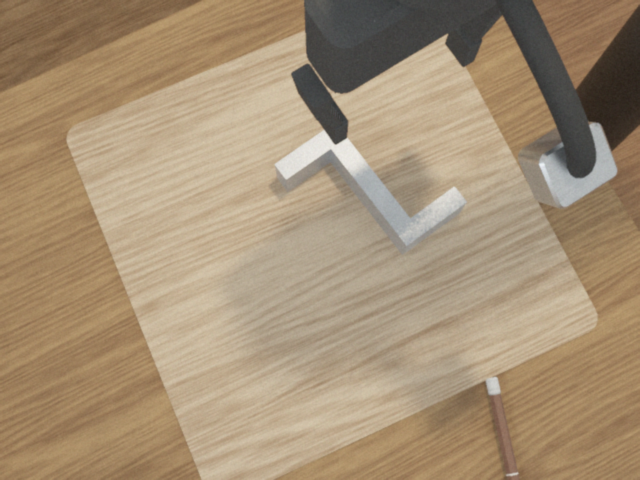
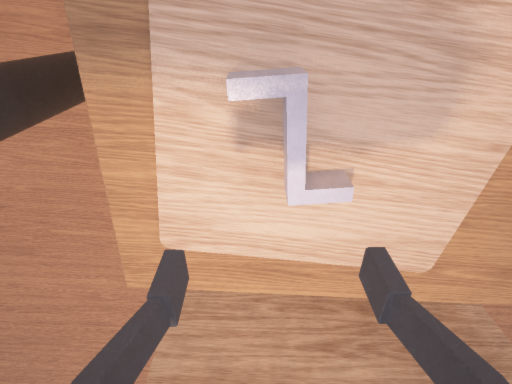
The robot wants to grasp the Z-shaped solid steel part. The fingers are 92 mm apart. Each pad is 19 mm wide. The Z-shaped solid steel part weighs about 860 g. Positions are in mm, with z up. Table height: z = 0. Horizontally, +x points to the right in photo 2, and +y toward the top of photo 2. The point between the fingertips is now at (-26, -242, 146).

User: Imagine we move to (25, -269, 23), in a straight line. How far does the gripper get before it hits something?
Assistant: All the way

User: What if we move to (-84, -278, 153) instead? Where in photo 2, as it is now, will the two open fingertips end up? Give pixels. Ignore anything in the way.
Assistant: (92, 318) and (252, 316)

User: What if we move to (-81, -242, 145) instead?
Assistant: (84, 262) and (258, 260)

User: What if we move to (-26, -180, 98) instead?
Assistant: (190, 119) and (354, 117)

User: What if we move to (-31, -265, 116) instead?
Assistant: (193, 255) and (332, 253)

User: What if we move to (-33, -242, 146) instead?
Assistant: (174, 264) and (348, 262)

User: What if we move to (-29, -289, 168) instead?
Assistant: (185, 354) and (352, 352)

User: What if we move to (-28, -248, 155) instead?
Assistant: (183, 284) and (362, 282)

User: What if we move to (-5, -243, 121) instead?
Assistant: (231, 234) and (383, 232)
